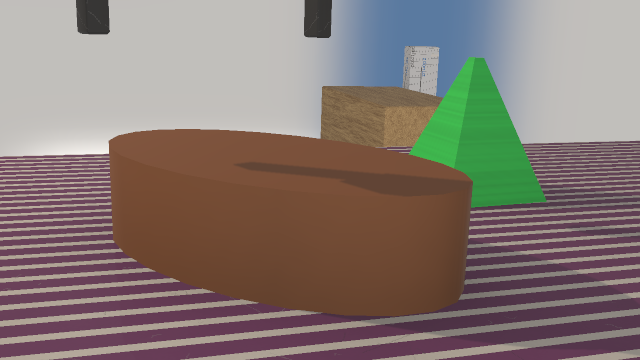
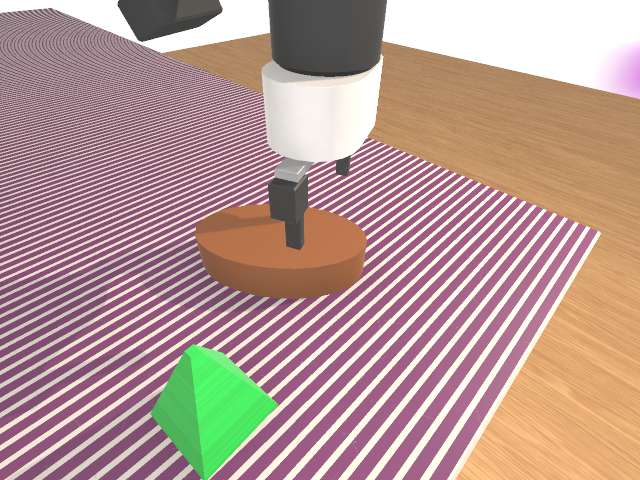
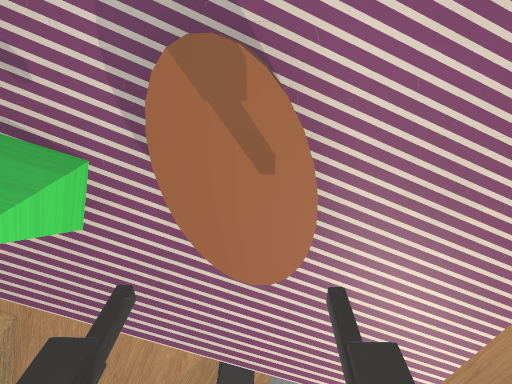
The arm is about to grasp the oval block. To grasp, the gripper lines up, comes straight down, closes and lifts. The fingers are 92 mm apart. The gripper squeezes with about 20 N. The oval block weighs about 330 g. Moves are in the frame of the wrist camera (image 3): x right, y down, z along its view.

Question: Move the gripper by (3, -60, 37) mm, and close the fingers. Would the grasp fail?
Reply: No.
